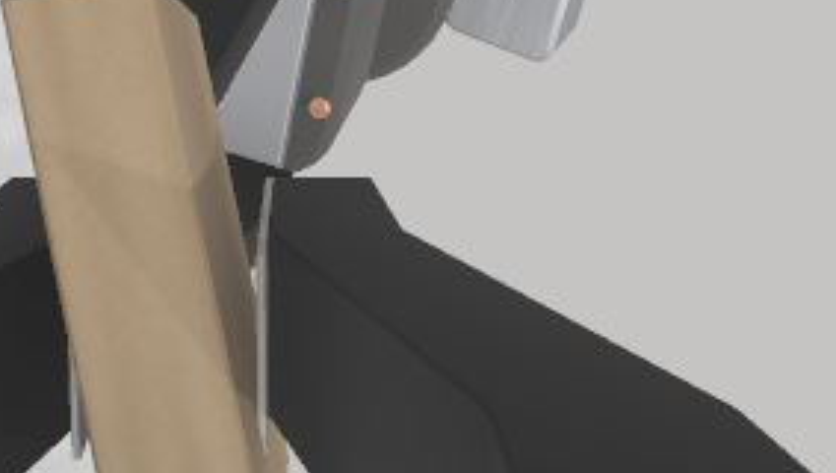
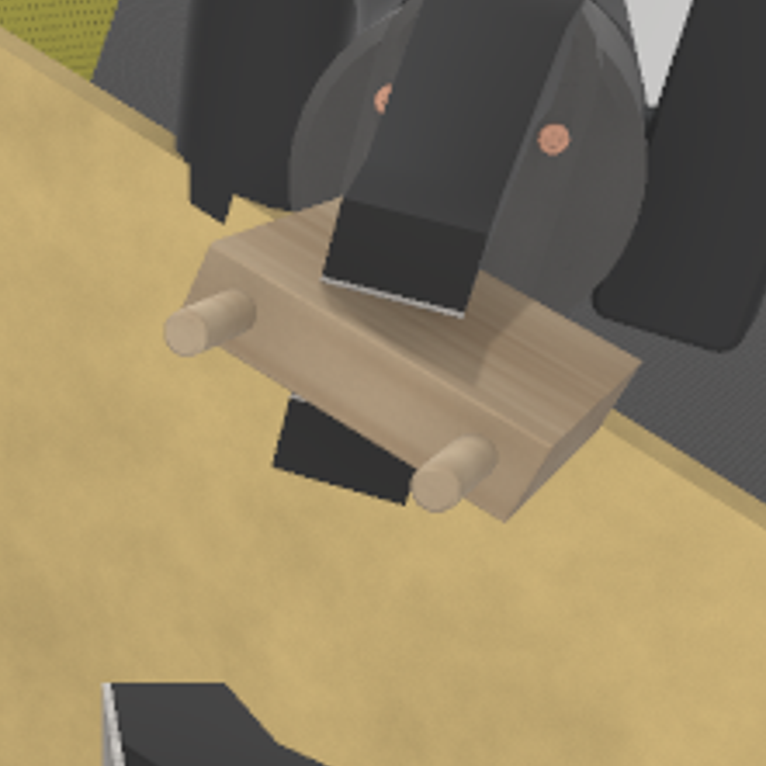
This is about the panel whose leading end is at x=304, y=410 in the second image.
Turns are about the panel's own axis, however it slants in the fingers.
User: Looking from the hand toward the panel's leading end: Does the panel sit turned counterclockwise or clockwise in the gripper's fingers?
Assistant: Counterclockwise
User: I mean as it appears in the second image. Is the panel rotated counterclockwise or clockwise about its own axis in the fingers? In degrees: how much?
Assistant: Clockwise, 12°
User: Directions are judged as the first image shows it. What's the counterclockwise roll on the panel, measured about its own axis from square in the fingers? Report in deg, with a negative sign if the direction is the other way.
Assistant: 12
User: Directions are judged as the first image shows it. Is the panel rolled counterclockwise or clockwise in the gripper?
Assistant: Counterclockwise
